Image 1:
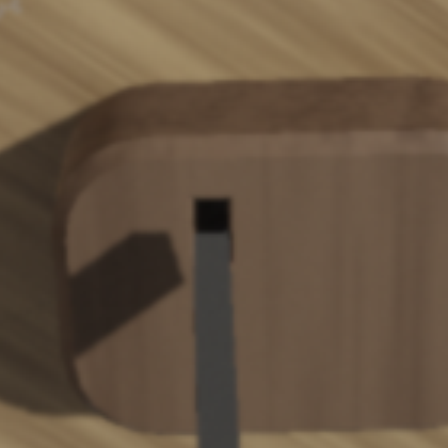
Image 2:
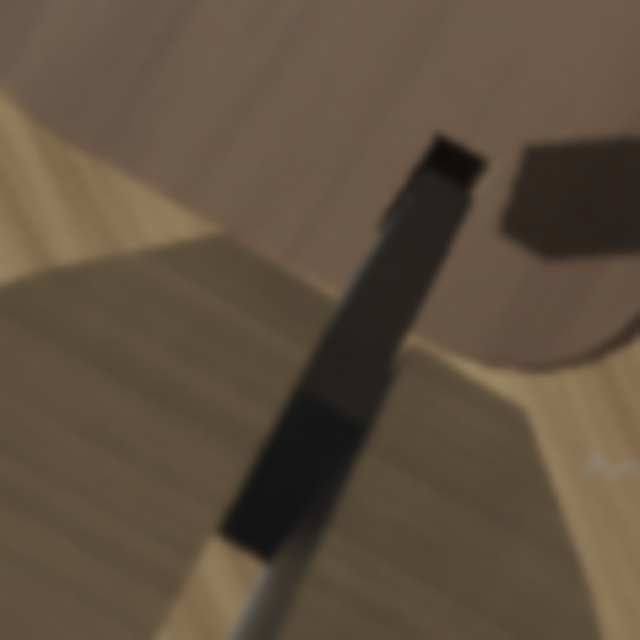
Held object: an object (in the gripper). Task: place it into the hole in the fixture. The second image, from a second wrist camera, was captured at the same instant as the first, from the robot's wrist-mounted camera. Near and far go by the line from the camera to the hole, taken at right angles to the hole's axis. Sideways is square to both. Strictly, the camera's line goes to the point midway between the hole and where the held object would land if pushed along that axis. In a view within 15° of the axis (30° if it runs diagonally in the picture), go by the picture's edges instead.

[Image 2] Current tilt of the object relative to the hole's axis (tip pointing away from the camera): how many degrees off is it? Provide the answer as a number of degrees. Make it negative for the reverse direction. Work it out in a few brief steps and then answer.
Tip at (417, 232)
30 mm back along its center line: (335, 379)
If it were straight, that would be at (277, 500)
The difference has a component of 124.8 px closer to the camera
At about 18.34 px/mm, that's 124.8 / 18.34 = 6.8 mm
Its back end leans asin(6.8 / 30) = 13° that way, so its tip points farther from the camera
Final answer: +13

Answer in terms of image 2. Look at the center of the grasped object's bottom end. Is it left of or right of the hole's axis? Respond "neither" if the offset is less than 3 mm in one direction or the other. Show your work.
Tip at (417, 232), hole at (436, 196)
Gap along the axis ≈ 5.2 mm
Pushed straight in, it lands at (436, 195)
Its miss has a component of 0.0 px right
Scale that way ≈ 16.04 px/mm
Offset = 0.0 / 16.04 = 0.0 mm
Final answer: neither
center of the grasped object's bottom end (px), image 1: (211, 259)
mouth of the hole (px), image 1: (211, 231)
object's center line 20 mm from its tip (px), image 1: (216, 426)
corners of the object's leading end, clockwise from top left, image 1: (192, 233), (229, 232), (228, 285), (193, 286)
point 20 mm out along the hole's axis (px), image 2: (355, 351)
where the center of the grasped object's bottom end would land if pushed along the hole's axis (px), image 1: (211, 232)
